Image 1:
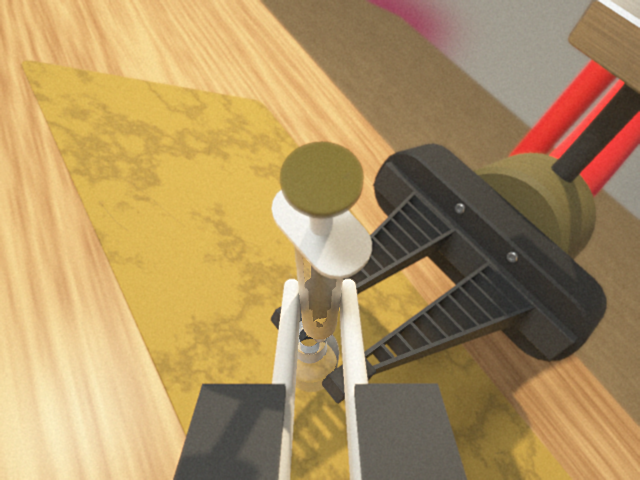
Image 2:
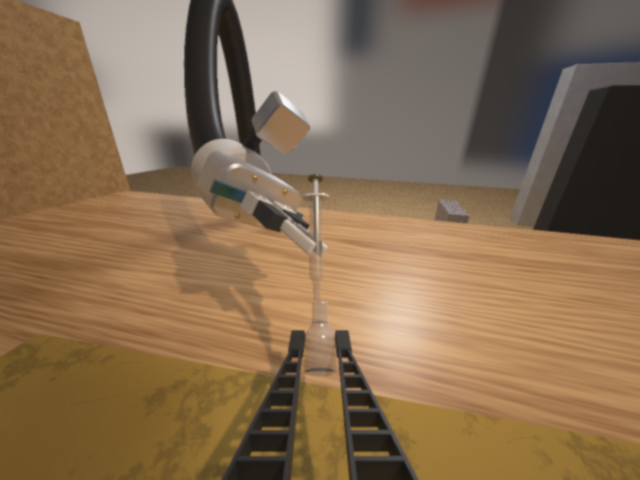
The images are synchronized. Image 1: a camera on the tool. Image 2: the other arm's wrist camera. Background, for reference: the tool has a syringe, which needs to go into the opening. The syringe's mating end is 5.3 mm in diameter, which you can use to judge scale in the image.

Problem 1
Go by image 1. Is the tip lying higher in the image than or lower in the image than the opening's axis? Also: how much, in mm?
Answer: 0.2 mm lower
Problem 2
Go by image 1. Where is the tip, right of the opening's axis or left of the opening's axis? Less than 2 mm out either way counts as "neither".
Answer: right
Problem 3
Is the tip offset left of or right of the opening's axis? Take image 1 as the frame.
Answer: right
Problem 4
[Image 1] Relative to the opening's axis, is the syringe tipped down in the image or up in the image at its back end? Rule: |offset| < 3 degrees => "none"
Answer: none
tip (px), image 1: (319, 335)
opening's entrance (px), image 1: (309, 336)
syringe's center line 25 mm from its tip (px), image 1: (319, 311)
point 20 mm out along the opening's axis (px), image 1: (307, 317)
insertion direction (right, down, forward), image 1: [0.00, 0.43, 0.90]
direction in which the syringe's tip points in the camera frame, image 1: [0.00, 0.42, 0.91]
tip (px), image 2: (316, 299)
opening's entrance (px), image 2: (320, 302)
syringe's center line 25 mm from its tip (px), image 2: (316, 262)
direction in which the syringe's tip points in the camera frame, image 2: [0.02, 0.97, -0.25]
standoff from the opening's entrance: 1.6 mm
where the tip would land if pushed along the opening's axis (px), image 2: (316, 302)
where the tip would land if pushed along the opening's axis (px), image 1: (319, 336)
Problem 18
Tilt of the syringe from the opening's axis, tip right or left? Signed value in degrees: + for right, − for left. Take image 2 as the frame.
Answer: 1
